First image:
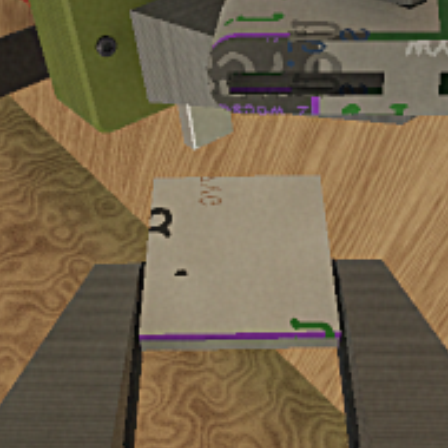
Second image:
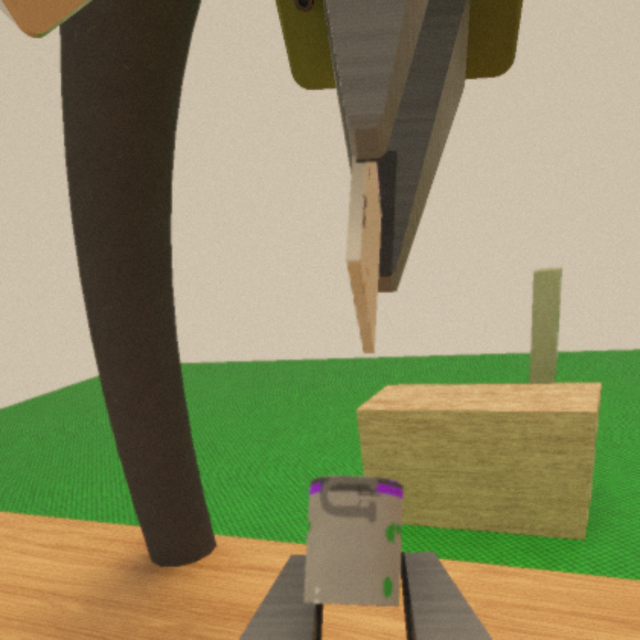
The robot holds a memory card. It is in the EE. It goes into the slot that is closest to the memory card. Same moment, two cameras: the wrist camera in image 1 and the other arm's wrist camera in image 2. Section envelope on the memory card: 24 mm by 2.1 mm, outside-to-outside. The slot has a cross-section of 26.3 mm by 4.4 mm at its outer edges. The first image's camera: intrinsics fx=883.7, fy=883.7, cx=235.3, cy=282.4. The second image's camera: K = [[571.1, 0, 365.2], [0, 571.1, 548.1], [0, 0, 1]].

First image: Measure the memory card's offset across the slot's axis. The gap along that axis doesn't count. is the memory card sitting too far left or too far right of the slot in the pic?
too far left
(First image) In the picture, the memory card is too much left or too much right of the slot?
Too much left
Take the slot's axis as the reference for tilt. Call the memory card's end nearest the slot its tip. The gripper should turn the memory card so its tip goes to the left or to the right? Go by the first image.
So the tip goes to the right.
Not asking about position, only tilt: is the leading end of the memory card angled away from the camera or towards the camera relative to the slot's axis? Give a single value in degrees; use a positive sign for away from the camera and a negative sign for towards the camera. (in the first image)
1
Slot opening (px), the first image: (304, 83)
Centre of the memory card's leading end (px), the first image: (237, 181)
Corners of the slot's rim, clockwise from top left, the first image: (227, 72), (384, 72), (383, 95), (229, 94)
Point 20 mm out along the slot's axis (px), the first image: (295, 153)
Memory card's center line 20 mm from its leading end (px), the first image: (238, 275)
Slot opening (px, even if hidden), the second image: (366, 497)
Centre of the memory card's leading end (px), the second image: (361, 313)
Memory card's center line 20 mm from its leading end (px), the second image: (367, 212)
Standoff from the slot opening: 29.4 mm
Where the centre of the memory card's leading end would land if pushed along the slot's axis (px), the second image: (354, 488)
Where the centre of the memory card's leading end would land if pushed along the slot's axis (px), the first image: (258, 75)
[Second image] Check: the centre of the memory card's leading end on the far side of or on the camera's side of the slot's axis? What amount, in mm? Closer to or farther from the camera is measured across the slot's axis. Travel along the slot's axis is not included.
7.7 mm to the camera's side
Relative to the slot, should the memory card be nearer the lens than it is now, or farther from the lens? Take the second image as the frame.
Farther
